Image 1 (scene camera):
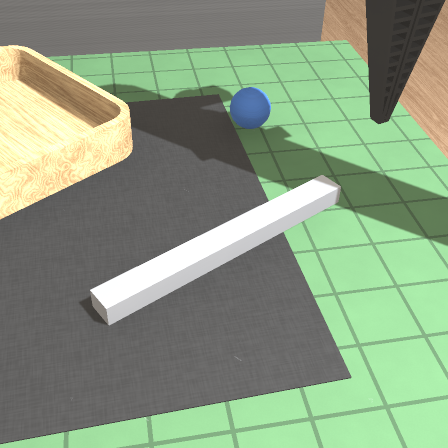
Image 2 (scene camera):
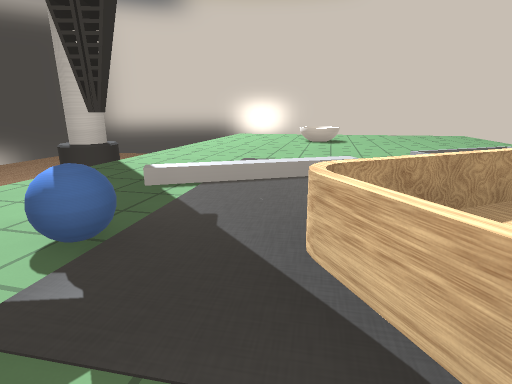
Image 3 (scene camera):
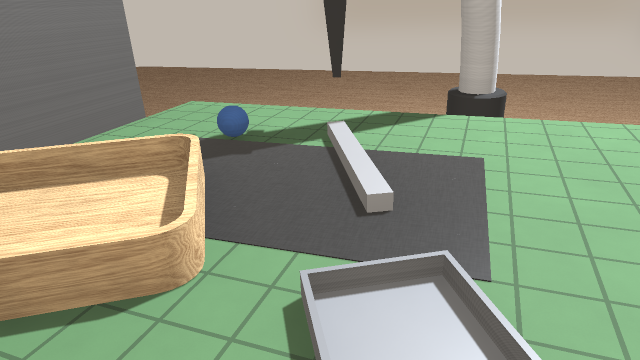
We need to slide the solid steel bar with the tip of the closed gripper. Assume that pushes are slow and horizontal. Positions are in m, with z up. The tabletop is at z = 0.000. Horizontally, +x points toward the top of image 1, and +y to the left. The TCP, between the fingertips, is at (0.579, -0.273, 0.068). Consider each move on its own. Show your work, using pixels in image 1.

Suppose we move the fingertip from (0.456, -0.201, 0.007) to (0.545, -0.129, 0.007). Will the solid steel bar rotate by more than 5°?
Center of mass: (228, 240)
Path: (299, 275) to (205, 200)
Looking along the push, its line passes 0.018 m right of the center of mass.
Pushing on the right turns it counterclockwise.
Answer: Yes

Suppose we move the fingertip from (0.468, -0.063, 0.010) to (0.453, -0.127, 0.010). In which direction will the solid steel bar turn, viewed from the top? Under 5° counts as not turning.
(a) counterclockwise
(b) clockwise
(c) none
Center of mass: (228, 240)
Path: (114, 257) to (200, 273)
Looking along the push, its line passes 0.043 m right of the center of mass.
Pushing on the right turns it counterclockwise.
Answer: a

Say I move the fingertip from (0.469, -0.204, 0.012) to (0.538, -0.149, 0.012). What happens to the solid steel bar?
Center of mass: (228, 240)
Path: (302, 257) to (228, 200)
Looking along the push, its line passes 0.029 m right of the center of mass.
Pushing on the right turns it counterclockwise.
Answer: It slides, and turns counterclockwise by about 25° (seen from above).

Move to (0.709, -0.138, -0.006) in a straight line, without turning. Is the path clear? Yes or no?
Path of the gripper's tip: (379, 120) to (216, 116)
Height above the table: 0.068 m to -0.006 m
After 0.127 m, a finger hits the ball at (262, 115).
Answer: No

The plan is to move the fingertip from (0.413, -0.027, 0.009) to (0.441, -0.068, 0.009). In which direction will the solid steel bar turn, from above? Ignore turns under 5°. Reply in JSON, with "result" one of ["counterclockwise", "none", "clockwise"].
Center of mass: (228, 240)
Path: (49, 313) to (116, 284)
Looking along the push, its line passes 0.003 m left of the center of mass.
That leaves almost no lever to turn it.
Answer: {"result": "none"}

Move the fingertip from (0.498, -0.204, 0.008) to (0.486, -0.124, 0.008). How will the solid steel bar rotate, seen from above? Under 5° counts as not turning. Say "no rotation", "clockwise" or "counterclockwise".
Center of mass: (228, 240)
Path: (298, 236) to (197, 244)
Looking along the push, its line passes 0.001 m left of the center of mass.
That leaves almost no lever to turn it.
Answer: no rotation
